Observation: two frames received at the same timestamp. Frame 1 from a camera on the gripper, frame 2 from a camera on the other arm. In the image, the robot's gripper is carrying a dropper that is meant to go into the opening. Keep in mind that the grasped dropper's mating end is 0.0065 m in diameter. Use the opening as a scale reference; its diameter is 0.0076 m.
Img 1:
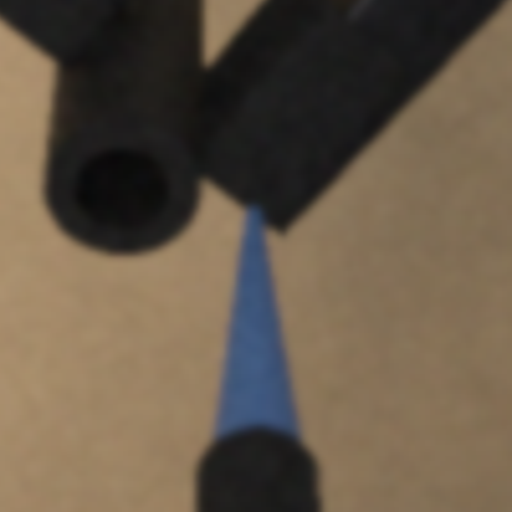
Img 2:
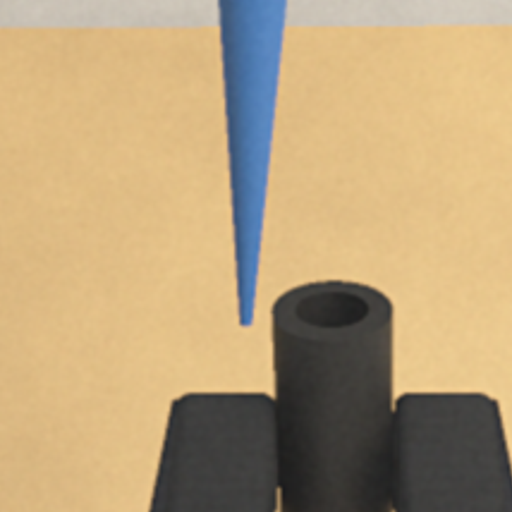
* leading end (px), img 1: [253, 214]
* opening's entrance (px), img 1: [122, 189]
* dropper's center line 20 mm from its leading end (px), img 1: [255, 340]
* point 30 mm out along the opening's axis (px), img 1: [107, 418]
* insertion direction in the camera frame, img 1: [0.01, -0.61, 0.79]
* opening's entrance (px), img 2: [332, 309]
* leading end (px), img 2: [245, 323]
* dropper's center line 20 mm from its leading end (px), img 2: [249, 138]
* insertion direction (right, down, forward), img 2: [0.02, 0.92, 0.38]
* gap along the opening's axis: 0.20 cm
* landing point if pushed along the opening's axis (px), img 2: [246, 341]
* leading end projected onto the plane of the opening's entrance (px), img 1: [253, 200]
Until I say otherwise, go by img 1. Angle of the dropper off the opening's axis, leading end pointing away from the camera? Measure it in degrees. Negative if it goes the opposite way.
+5.8
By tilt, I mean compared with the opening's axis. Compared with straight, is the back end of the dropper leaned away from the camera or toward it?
Toward the camera
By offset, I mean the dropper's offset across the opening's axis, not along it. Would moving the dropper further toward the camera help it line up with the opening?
Yes
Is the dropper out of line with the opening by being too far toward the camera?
No
